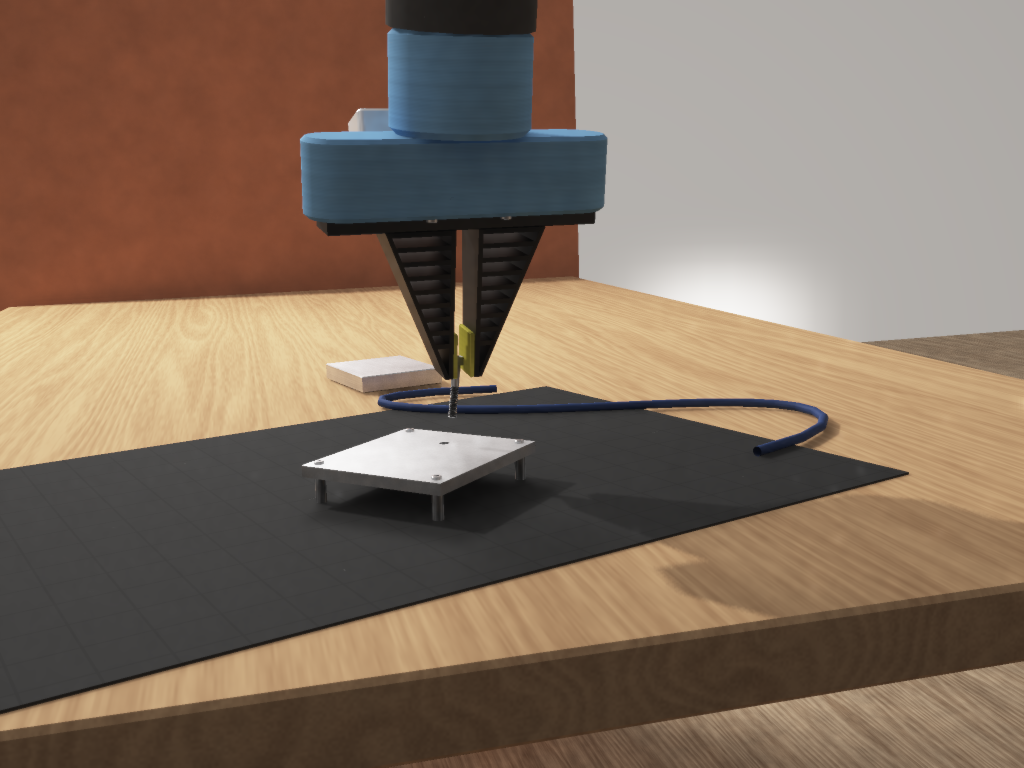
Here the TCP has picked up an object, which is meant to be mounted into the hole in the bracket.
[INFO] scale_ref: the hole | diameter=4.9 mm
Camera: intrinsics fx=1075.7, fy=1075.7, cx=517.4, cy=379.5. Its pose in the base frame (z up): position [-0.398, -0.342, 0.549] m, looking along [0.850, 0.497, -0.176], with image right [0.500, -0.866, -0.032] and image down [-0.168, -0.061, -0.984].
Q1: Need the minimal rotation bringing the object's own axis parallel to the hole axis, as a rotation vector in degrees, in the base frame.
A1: [-5, -5, 0]
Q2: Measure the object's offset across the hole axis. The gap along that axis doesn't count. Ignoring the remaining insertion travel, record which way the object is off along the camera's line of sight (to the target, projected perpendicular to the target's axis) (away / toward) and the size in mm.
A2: Toward, 4 mm
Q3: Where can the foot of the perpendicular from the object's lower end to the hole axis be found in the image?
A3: (443, 416)
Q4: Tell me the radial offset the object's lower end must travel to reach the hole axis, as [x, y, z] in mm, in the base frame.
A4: [0.5, 5.5, 0.0]
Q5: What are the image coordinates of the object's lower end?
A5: (452, 417)
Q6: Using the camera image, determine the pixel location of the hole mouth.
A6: (444, 443)
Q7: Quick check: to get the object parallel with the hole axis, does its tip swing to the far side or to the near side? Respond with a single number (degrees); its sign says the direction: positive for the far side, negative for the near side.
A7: +2
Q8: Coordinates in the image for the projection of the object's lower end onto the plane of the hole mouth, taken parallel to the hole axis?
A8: (453, 444)
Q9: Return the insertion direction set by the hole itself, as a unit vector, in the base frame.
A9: [0.00, 0.00, -1.00]
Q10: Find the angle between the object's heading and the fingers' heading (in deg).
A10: 11°
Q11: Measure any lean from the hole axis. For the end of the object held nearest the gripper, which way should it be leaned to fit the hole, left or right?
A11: left
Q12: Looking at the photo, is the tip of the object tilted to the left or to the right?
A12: To the left.
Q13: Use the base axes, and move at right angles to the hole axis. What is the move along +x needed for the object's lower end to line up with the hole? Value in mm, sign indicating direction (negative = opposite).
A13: 0
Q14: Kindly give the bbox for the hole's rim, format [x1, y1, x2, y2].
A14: [439, 441, 449, 444]
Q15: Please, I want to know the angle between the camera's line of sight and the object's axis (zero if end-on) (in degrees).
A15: 80°
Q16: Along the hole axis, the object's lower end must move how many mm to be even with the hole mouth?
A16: 13 mm
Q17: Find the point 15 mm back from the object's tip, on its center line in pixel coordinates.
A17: (454, 385)
